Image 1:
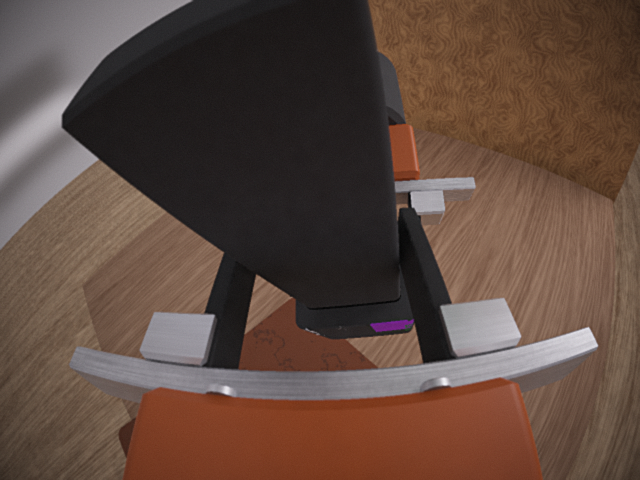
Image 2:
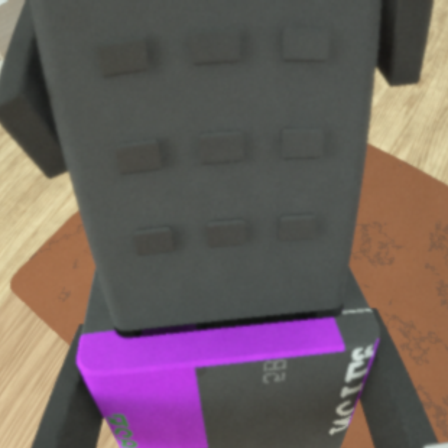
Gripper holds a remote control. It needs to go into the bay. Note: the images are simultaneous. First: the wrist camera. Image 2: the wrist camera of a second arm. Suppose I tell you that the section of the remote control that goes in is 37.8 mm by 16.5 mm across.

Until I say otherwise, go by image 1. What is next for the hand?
It's lined up and straight, so push it straight in.
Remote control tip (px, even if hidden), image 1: (351, 285)
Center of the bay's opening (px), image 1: (351, 285)
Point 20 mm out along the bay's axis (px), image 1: (341, 270)
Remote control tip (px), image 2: (225, 290)
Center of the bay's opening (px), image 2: (226, 292)
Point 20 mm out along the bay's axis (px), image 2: (220, 188)
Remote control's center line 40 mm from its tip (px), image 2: (210, 46)
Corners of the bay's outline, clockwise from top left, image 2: (121, 274), (321, 255), (348, 316), (112, 340)
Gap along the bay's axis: 0.07 cm
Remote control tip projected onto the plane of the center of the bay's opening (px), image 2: (226, 293)
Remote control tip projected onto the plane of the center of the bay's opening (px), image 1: (351, 285)
